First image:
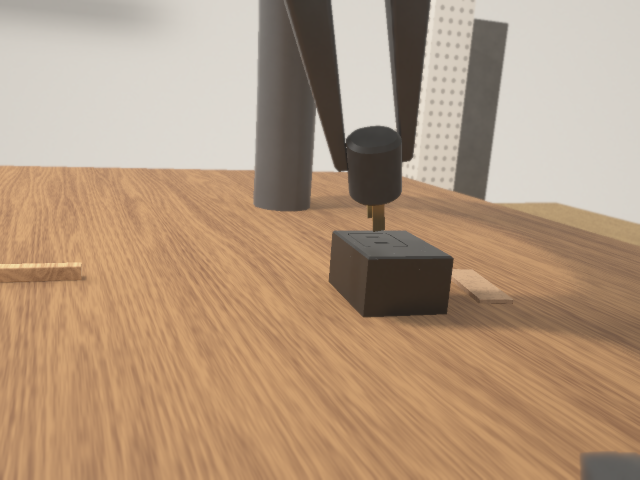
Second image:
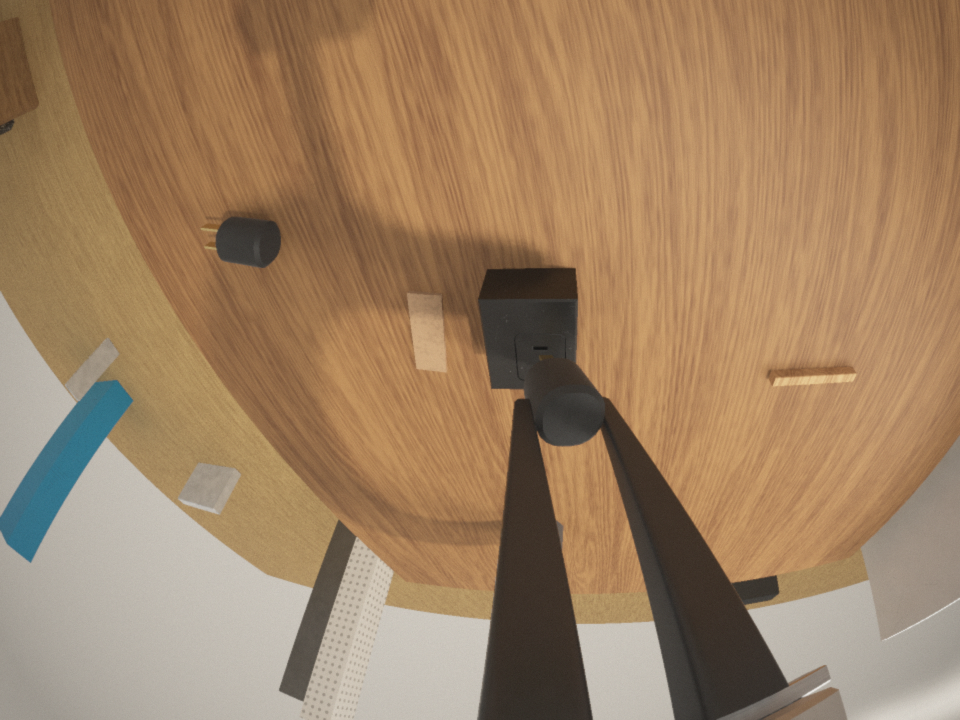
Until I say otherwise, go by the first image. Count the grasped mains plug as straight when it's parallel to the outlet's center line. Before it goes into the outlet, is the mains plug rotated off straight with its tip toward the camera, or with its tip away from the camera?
It's rotated with its tip away from the camera.
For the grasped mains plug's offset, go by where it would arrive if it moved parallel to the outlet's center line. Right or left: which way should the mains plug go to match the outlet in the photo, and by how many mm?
Right, 1.4 mm
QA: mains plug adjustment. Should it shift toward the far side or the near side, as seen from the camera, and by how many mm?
Far side, 2.3 mm
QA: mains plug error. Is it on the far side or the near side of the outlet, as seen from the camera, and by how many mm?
Near side, 2.3 mm
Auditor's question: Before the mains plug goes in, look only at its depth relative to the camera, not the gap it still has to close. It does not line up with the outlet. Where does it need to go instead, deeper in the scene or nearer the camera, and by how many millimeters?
Deeper in the scene, 2.3 mm
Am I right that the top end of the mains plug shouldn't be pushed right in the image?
No
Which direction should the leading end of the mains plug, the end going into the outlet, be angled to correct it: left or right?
left
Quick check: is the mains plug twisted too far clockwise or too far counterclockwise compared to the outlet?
clockwise
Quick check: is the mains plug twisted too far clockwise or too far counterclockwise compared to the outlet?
clockwise
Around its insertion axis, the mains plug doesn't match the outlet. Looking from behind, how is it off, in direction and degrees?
Clockwise by 7°
